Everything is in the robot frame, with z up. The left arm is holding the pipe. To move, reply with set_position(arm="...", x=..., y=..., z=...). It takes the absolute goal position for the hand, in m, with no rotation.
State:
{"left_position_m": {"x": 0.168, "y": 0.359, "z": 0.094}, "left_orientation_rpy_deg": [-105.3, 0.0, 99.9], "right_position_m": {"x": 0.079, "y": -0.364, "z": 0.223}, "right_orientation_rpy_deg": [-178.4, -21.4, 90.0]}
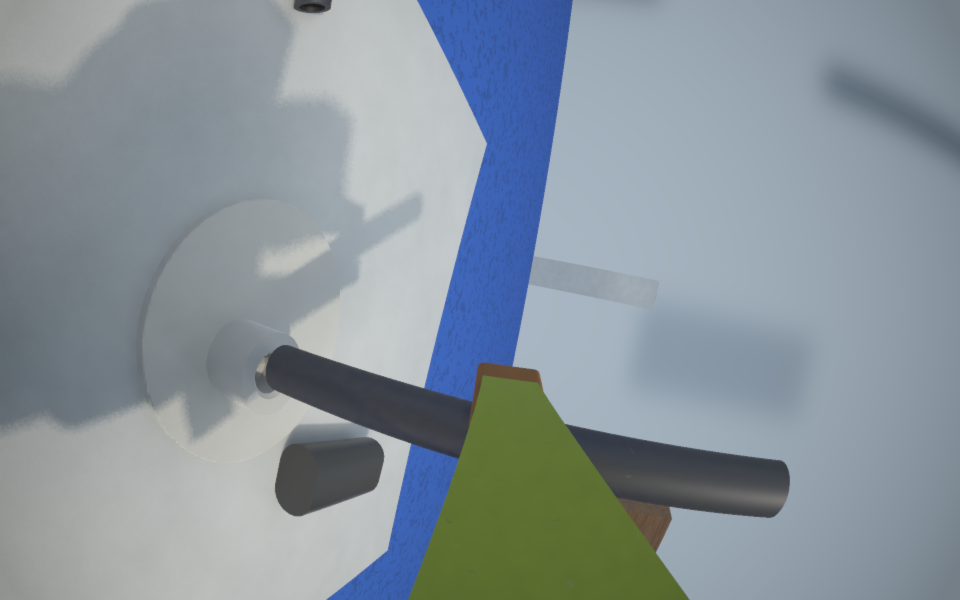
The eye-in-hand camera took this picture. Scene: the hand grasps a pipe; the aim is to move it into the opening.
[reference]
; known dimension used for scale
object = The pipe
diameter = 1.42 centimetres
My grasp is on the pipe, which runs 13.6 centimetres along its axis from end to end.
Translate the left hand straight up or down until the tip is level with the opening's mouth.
set_position(arm="left", x=0.168, y=0.359, z=0.082)
